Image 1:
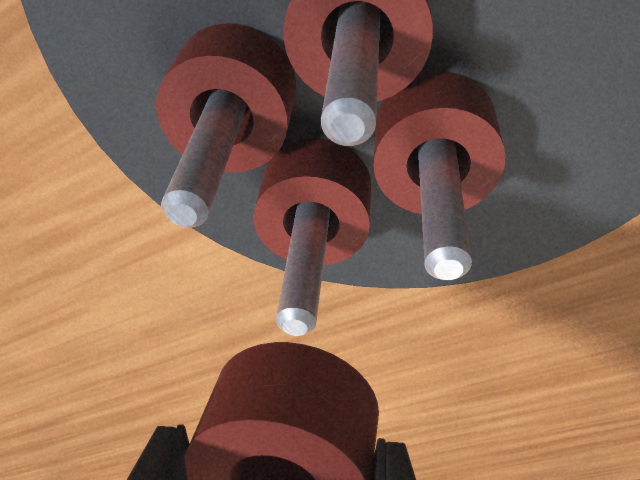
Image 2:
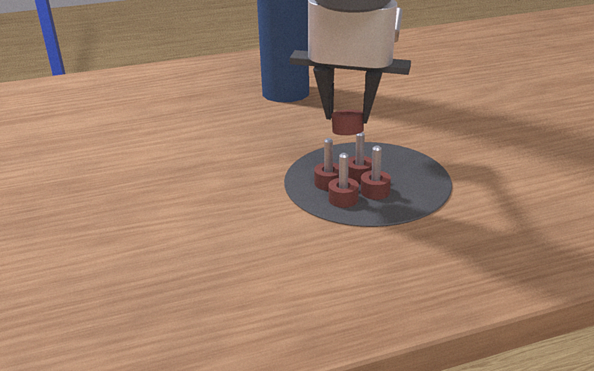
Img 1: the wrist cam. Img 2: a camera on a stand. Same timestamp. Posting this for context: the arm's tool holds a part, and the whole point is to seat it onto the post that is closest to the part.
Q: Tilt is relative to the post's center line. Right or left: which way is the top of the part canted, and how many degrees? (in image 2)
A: Left, 4 degrees
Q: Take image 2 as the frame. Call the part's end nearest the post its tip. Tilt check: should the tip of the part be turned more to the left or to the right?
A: left
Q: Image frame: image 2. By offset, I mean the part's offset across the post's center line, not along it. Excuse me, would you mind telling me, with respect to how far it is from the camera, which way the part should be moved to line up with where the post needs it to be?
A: Nearer the camera
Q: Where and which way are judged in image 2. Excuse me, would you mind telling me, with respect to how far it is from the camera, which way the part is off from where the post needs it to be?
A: Too far from the camera
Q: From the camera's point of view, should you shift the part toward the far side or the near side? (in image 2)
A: The near side
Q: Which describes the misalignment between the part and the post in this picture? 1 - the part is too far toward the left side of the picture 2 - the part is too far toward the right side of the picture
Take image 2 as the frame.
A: 2
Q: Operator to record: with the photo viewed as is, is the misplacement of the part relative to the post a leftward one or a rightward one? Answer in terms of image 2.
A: Rightward
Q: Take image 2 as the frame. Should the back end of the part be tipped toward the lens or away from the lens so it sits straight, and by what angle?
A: Toward the lens, 10°
